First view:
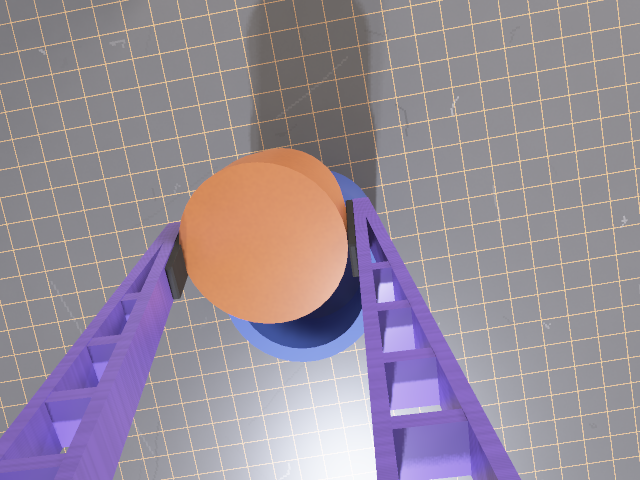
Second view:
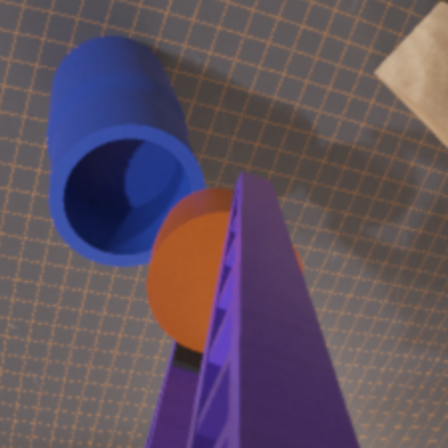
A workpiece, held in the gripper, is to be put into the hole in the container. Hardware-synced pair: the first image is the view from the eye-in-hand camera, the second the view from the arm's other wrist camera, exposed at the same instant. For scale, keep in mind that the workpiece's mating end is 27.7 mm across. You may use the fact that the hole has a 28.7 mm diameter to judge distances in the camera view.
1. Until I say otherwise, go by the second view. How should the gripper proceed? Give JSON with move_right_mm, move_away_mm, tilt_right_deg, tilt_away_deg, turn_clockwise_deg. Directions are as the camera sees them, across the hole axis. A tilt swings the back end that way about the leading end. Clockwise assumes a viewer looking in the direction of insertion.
{"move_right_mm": -16.0, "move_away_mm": -10.5, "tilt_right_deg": 4, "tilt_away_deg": 10, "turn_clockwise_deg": 0}
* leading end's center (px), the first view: (284, 206)
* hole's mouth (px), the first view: (301, 286)
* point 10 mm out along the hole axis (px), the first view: (297, 297)
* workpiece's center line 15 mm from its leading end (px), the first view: (271, 230)
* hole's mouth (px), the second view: (127, 199)
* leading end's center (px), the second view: (215, 240)
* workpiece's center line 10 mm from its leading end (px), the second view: (219, 258)
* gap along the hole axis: 10.1 mm
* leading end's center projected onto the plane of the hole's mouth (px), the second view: (207, 219)
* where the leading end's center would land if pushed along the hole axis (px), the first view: (288, 200)
